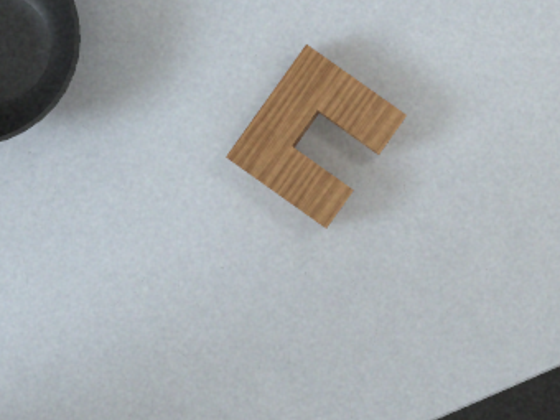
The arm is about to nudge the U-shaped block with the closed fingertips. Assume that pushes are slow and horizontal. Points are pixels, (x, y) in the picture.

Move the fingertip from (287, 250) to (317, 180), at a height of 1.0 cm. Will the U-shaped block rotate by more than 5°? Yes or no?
Yes
